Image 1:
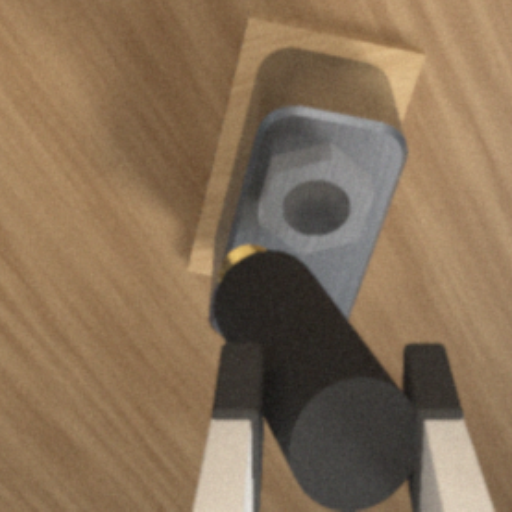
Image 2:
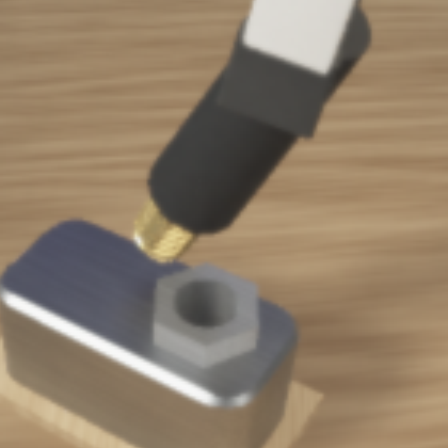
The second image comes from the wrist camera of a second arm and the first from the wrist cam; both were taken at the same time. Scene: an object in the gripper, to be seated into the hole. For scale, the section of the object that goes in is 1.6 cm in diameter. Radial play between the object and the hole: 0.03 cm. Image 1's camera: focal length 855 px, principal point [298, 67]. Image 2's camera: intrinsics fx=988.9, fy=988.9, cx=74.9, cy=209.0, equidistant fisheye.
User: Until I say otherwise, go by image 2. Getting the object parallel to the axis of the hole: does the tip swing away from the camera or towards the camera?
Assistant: Towards
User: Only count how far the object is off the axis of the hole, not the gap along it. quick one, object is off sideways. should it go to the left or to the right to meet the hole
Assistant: to the right
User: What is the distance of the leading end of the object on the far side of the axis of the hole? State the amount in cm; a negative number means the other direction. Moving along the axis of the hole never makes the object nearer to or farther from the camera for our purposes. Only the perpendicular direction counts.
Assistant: 2.0
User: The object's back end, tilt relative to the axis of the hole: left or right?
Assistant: Right
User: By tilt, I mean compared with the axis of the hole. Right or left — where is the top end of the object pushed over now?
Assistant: It is pushed over to the right.
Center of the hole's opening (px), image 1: [316, 208]
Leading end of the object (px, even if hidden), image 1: [249, 274]
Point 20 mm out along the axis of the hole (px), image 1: [321, 263]
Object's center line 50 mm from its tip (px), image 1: [295, 347]
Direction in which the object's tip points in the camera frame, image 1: [-0.23, -0.04, 0.97]
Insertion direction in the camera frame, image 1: [-0.04, -0.46, 0.89]
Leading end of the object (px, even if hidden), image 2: [161, 234]
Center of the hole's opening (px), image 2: [206, 302]
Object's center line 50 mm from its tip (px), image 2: [241, 129]
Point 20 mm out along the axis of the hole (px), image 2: [211, 241]
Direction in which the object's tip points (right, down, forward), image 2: [-0.28, 0.48, 0.83]
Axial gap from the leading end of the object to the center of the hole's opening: 0.3 cm
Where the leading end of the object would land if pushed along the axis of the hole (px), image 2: [160, 244]
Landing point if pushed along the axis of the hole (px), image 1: [249, 265]
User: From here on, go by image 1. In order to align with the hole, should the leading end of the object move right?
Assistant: Yes
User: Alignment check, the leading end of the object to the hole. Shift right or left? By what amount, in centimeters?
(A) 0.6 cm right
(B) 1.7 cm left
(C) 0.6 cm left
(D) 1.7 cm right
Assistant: D
